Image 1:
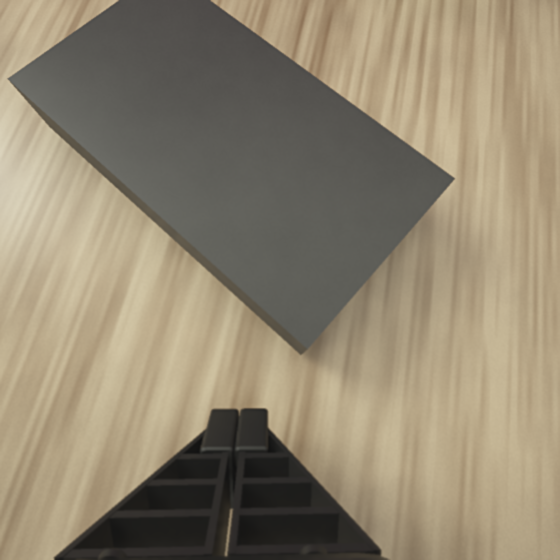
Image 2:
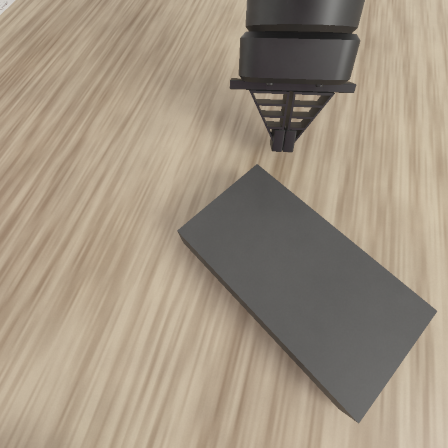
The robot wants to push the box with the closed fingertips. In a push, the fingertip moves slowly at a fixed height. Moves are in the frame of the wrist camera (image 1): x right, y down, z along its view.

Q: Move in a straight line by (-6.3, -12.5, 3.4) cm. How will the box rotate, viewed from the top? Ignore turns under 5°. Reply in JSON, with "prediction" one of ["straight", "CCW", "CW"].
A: {"prediction": "CW"}

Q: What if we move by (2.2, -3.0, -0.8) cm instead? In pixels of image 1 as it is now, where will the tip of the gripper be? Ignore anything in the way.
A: (313, 346)
